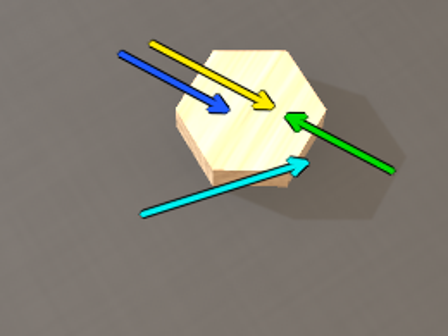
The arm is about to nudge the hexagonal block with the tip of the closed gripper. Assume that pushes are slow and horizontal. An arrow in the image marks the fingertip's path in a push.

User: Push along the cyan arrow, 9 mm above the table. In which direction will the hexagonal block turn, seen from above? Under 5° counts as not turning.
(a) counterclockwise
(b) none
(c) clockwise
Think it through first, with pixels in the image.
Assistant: The push goes from [143, 214] to [305, 162].
In the image, it goes mostly right.
The center of mass is at [250, 118].
The push's line passes below the center of mass.
Pushing right, below the center of mass, turns it counterclockwise.
Answer: a
